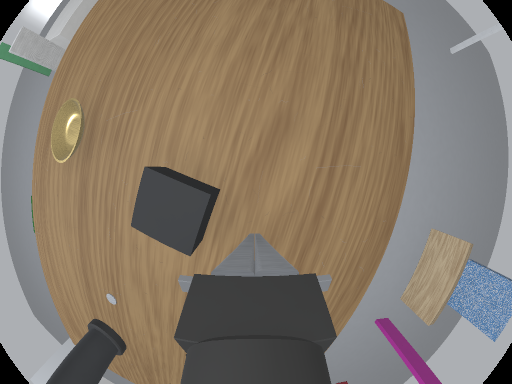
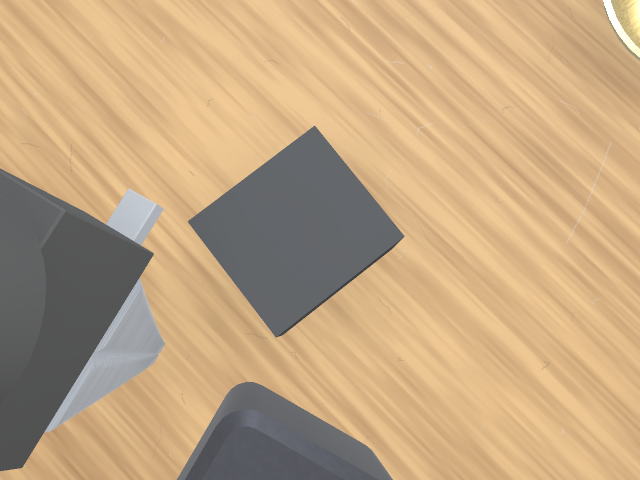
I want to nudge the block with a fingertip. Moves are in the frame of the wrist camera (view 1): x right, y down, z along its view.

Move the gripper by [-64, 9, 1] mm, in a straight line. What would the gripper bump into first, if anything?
The block

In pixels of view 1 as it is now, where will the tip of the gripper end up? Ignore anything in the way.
[190, 241]
